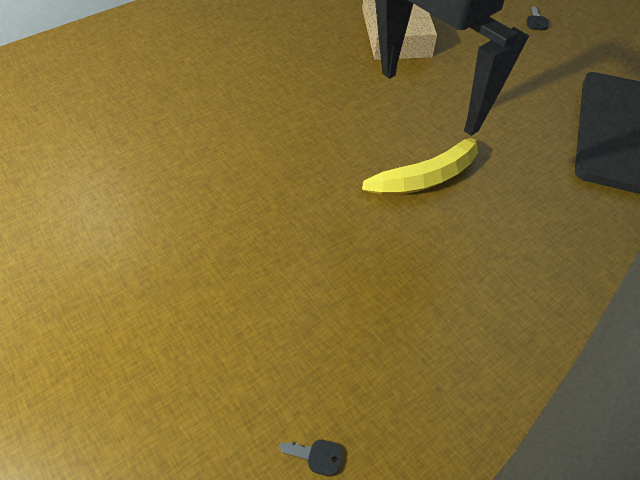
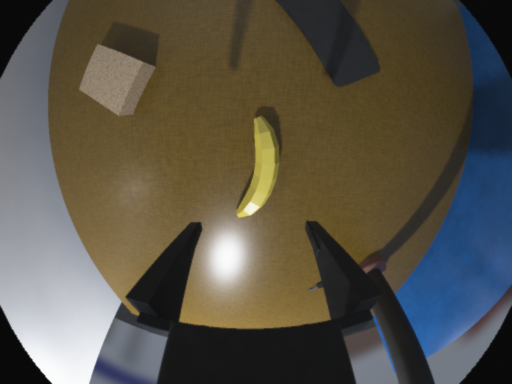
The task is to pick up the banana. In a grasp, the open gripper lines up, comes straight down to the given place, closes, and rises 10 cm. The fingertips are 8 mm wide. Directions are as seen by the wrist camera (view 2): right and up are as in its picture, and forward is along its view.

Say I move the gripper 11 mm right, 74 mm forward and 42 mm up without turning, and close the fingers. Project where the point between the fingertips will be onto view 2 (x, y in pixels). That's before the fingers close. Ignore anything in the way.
[264, 178]

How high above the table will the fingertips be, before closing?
4 mm

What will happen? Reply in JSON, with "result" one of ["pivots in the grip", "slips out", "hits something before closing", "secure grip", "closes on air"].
{"result": "secure grip"}
